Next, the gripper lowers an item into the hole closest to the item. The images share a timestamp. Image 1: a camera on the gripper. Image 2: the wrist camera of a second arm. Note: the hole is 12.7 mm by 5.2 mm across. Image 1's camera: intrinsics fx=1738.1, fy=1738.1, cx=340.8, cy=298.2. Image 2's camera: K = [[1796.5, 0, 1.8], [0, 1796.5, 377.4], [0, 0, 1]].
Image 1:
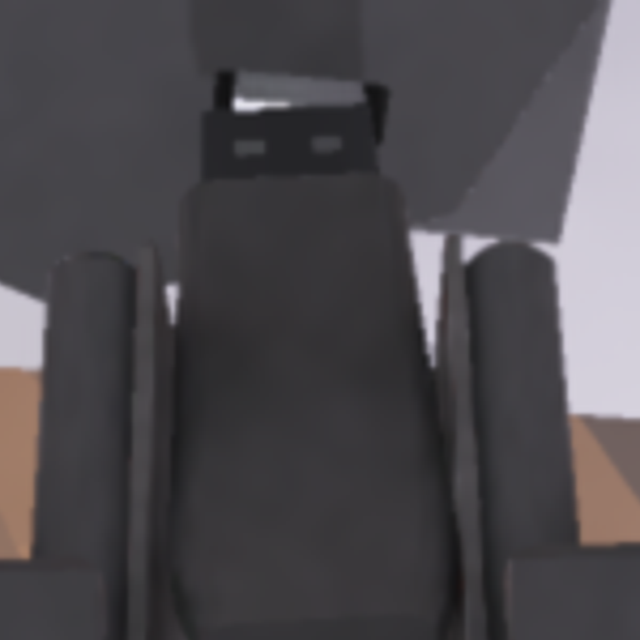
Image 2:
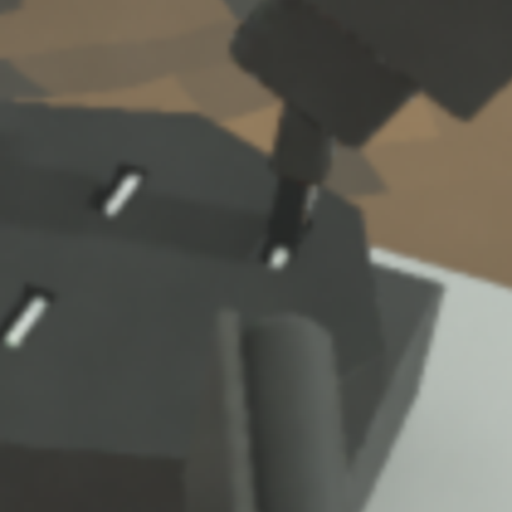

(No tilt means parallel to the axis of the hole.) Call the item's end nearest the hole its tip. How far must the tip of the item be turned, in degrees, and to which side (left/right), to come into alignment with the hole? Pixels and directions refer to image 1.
2.5 degrees, right
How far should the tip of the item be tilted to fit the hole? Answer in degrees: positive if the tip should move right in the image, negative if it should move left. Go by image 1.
+2.5°
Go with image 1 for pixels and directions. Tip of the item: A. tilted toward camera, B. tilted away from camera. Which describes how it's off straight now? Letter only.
A
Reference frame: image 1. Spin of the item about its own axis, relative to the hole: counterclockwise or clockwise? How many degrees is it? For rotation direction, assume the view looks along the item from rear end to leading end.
counterclockwise, 7.6 deg
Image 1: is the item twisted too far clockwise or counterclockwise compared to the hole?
counterclockwise
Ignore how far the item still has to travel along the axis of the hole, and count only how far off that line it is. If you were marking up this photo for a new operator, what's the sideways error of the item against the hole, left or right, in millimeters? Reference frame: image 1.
Left, 1.0 mm
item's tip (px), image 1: (286, 132)
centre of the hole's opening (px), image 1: (300, 109)
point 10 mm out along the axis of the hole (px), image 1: (299, 176)
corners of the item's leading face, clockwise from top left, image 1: (201, 108), (369, 100), (370, 155), (205, 162)
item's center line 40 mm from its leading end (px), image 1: (311, 512)
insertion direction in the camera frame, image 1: [-0.02, -0.55, 0.83]
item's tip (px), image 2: (287, 228)
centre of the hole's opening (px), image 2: (282, 238)
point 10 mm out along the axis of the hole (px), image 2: (293, 179)
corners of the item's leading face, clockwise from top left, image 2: (279, 202), (311, 210), (295, 255), (262, 247)
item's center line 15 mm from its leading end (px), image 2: (309, 135)
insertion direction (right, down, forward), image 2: [-0.04, 0.75, 0.66]
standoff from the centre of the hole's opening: 2.6 mm
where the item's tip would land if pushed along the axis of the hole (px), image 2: (284, 243)
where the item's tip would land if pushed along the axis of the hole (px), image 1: (287, 115)
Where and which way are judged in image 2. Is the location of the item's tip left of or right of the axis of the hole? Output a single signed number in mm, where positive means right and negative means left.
0.4
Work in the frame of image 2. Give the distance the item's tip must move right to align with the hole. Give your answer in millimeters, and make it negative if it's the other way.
-0.4
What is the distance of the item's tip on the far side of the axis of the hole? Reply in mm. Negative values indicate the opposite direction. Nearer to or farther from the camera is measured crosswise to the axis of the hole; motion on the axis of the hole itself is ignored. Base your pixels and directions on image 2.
-1.0
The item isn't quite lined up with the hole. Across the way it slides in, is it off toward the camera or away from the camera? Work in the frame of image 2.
toward
